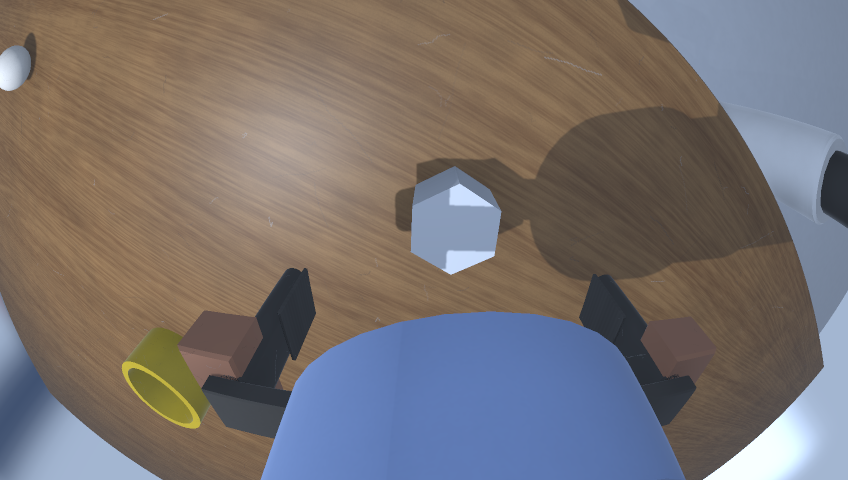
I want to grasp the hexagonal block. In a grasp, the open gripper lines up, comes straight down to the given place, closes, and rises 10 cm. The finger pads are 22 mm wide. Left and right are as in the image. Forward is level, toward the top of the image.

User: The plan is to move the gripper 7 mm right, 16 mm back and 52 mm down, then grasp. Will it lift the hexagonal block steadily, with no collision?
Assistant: No

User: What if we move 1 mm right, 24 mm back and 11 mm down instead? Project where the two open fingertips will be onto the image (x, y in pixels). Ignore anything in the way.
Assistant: (329, 321) and (564, 324)

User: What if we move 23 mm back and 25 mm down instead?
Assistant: (335, 300) and (555, 304)

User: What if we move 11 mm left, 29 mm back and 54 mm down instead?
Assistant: (330, 277) and (520, 281)

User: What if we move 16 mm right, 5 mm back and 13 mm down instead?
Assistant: (360, 285) and (603, 287)
